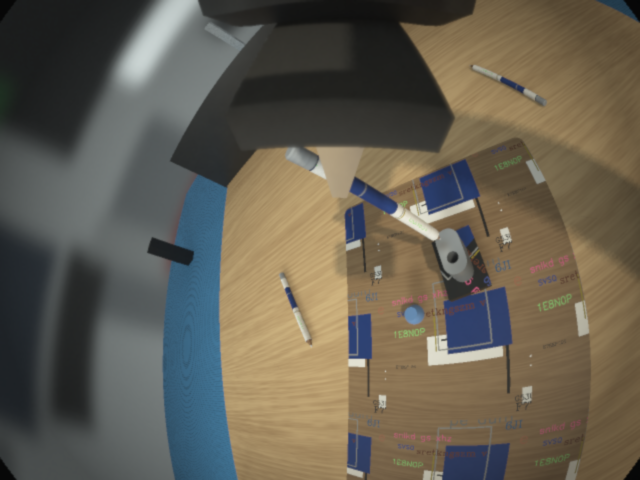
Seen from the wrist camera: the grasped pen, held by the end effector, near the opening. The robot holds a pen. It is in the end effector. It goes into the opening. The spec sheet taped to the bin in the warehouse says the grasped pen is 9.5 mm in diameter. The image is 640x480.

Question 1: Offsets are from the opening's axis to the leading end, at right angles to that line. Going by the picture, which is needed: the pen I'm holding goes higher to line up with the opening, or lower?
lower
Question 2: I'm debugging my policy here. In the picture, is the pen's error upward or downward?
Upward
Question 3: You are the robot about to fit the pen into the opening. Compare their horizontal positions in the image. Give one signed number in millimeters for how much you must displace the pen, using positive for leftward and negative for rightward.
-7.1 mm
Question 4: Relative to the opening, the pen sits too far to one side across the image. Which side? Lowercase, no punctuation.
left
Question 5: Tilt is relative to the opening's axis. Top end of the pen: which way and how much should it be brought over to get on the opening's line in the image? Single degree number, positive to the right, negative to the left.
10°
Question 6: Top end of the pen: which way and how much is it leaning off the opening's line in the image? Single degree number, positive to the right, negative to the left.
-10°
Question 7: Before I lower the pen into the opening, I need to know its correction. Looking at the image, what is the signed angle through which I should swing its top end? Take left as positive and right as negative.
-10°
